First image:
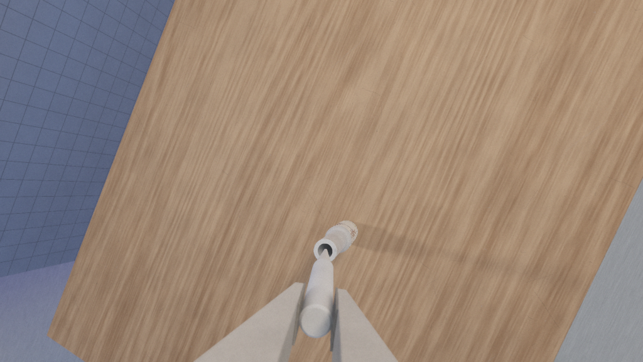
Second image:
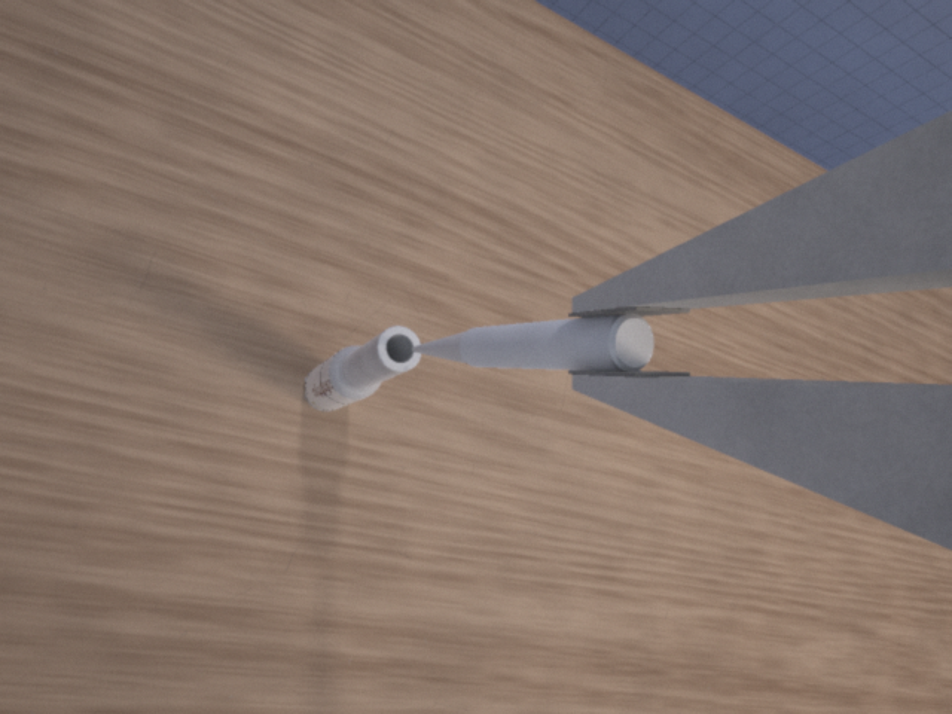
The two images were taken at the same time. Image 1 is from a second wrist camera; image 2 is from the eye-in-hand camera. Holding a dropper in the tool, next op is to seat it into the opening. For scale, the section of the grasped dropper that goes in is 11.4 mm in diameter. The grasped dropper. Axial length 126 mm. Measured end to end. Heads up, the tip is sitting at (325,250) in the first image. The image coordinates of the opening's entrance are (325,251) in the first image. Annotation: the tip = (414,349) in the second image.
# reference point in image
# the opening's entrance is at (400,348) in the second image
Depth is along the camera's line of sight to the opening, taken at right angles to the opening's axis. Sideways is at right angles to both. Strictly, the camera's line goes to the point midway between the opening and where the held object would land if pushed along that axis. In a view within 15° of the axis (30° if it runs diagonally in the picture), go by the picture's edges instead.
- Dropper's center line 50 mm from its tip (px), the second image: (472,347)
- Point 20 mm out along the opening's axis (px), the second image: (418,338)
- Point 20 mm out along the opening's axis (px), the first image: (319,256)
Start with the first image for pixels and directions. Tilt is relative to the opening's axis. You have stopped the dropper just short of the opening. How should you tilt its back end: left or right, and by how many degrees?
Left, 9.9°
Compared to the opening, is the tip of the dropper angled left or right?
Left.
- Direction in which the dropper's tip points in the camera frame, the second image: [-0.46, 0.00, 0.89]
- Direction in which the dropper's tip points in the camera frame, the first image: [0.04, 0.01, 1.00]
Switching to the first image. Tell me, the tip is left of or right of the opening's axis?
Right
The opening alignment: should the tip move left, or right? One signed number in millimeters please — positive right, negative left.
-2.3
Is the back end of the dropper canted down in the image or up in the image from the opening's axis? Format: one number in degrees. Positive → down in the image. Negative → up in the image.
1.3
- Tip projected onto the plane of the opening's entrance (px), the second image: (406,353)
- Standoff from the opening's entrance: 8.9 mm
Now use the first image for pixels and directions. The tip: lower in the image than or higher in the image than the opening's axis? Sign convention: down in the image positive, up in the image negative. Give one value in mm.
-2.3
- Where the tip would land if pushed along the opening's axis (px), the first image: (327,248)
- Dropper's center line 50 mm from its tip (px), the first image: (323,267)
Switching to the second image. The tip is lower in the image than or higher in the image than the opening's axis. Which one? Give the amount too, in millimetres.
Lower, 2.9 mm
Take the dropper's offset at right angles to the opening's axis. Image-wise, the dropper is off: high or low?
Low
